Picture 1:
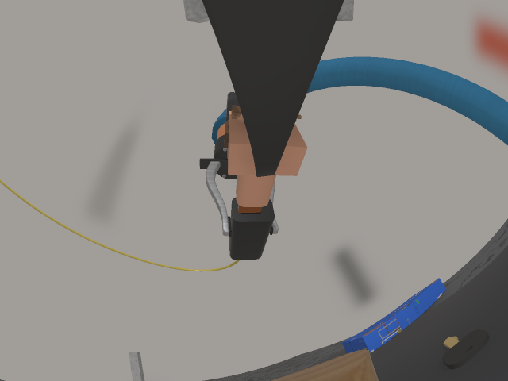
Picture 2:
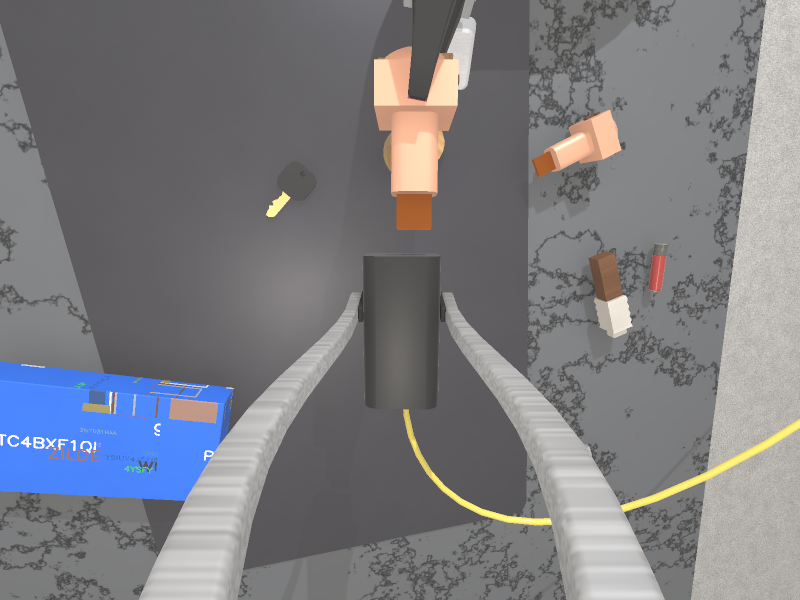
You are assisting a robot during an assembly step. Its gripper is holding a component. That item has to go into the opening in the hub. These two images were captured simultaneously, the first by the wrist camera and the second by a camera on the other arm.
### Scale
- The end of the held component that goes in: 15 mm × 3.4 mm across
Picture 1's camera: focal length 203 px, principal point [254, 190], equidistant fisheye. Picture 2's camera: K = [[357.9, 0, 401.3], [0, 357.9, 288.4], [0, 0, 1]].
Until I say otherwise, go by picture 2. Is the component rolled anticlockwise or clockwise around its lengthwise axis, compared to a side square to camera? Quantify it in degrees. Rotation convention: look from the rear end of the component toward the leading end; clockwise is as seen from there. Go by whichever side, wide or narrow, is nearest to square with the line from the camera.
1 deg anticlockwise
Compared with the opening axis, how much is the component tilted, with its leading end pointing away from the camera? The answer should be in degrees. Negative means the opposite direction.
-3
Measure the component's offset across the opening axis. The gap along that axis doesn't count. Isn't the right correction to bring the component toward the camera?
Yes
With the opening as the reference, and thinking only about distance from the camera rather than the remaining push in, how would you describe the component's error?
Further from the camera than the target
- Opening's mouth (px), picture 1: [251, 210]
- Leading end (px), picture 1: [249, 210]
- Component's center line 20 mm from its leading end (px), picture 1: [253, 190]
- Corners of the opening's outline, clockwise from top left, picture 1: [240, 208], [261, 208], [261, 212], [240, 212]
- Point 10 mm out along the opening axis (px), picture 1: [252, 201]
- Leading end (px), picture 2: [413, 229]
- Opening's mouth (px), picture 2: [405, 254]
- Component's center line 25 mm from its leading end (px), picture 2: [414, 170]
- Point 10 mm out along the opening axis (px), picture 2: [406, 230]
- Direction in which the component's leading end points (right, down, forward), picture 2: [-0.01, 0.99, 0.10]
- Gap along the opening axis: 10.3 mm
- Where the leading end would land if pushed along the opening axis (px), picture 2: [413, 253]
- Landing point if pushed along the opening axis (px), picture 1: [247, 219]
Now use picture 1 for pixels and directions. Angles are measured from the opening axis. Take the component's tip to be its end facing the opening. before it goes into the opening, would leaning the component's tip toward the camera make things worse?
no
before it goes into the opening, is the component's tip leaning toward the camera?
no
